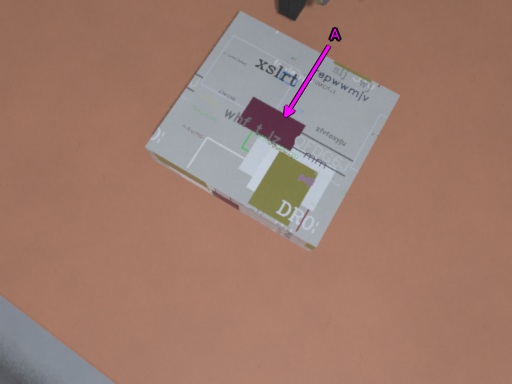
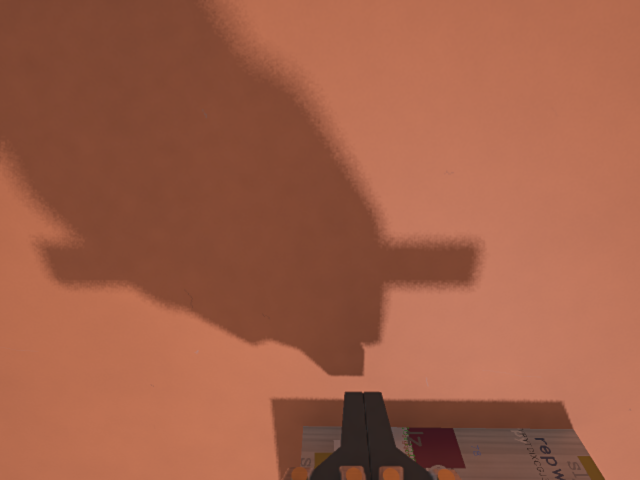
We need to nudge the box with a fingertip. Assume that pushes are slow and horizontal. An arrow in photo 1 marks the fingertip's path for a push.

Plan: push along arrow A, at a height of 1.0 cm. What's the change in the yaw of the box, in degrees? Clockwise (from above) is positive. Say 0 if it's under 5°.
0
